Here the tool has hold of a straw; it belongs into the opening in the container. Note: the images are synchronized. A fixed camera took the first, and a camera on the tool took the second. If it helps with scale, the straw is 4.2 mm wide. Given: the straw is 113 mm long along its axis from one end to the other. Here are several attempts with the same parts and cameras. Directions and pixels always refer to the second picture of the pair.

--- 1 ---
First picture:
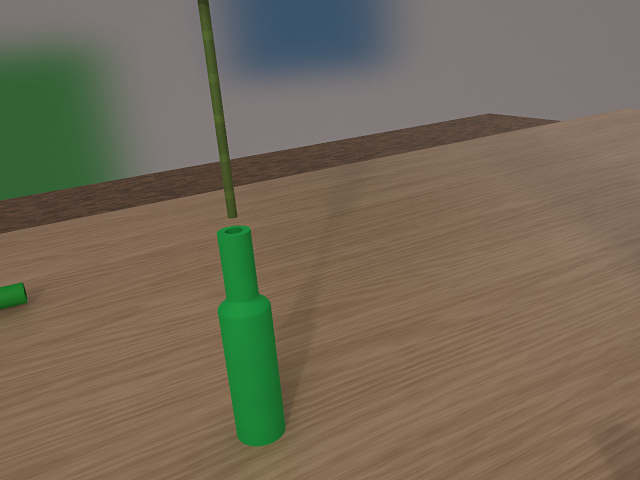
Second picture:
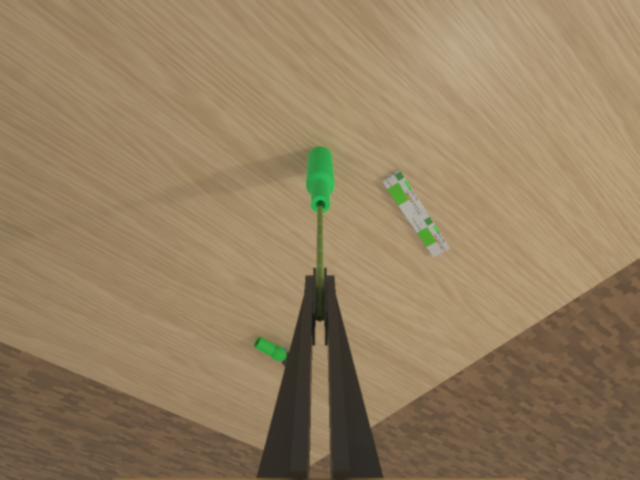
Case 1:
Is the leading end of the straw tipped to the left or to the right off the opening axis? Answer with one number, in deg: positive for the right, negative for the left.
0

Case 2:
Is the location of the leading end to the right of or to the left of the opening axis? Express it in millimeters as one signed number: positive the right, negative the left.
-0.4

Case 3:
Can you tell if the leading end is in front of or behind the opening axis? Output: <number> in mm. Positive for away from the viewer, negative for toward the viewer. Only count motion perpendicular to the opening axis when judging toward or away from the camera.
-0.2

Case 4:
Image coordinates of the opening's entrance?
(320, 204)

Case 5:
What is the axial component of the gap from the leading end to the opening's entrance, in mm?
6.2 mm

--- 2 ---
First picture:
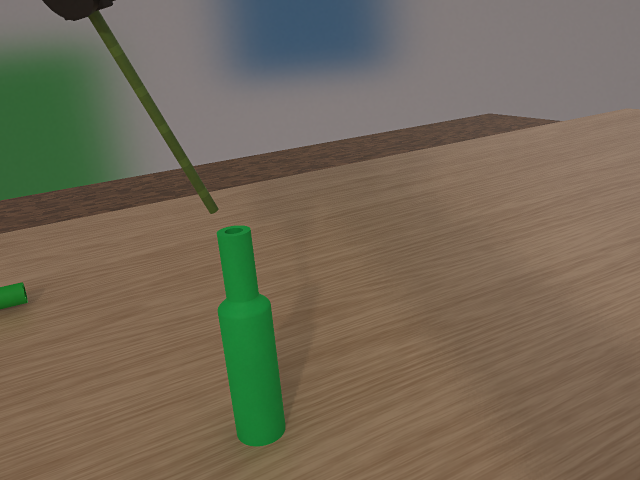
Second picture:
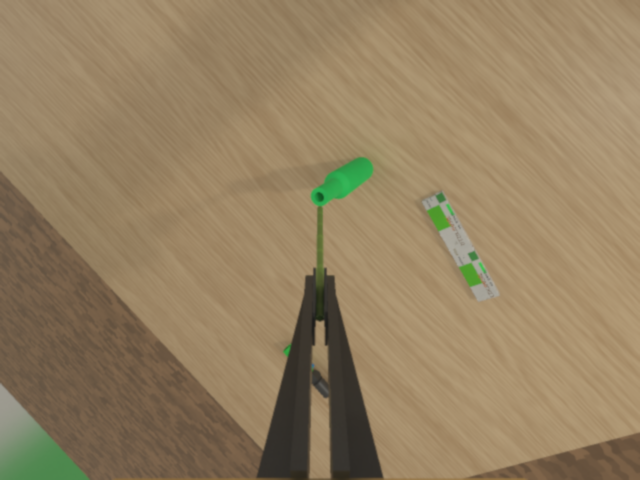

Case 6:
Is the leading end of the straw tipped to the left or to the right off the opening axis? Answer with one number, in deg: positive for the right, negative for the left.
-24

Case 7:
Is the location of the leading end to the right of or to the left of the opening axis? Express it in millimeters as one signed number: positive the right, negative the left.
5.4

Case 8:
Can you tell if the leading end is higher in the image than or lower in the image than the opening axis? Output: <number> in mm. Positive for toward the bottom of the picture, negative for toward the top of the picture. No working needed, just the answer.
4.9

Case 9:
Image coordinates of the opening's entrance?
(319, 197)

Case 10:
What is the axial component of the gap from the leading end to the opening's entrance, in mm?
10.8 mm

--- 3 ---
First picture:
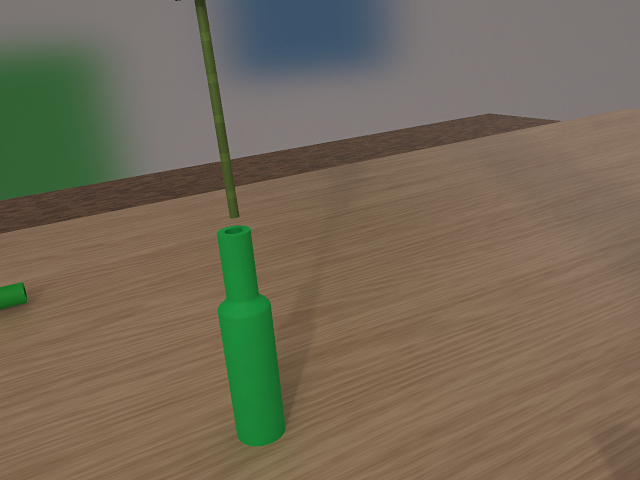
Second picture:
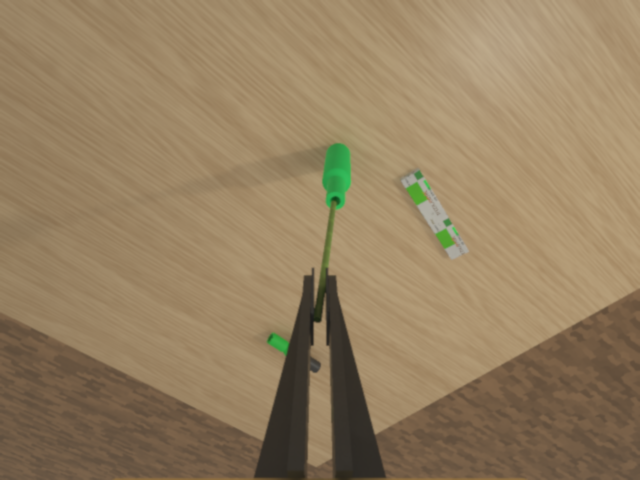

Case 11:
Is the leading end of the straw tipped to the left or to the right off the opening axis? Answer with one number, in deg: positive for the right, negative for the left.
2

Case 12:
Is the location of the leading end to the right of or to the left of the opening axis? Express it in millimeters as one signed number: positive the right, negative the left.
-1.2

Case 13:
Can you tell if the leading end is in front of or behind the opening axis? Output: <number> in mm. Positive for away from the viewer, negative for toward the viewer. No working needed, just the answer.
-0.7

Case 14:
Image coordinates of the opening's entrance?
(335, 201)

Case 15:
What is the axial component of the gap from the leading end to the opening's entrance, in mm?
5.9 mm
